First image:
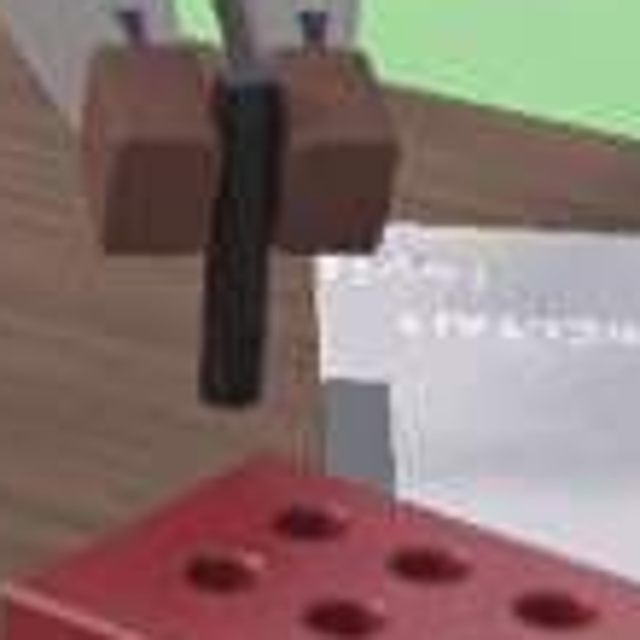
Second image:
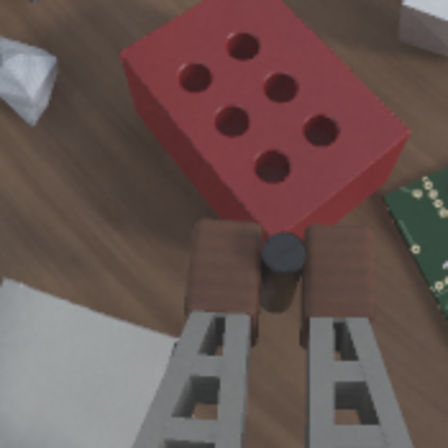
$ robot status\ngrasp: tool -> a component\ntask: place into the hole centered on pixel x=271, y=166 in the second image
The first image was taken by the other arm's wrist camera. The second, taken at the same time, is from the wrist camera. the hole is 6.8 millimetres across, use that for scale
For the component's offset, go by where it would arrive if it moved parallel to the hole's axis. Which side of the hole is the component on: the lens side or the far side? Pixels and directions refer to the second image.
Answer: the lens side

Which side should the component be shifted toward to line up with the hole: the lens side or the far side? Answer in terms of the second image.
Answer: the far side

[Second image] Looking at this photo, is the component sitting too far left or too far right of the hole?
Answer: It's sitting too far right.

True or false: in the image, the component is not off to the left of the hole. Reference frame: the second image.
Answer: True

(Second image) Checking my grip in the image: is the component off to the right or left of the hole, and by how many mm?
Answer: Right, 3.7 mm
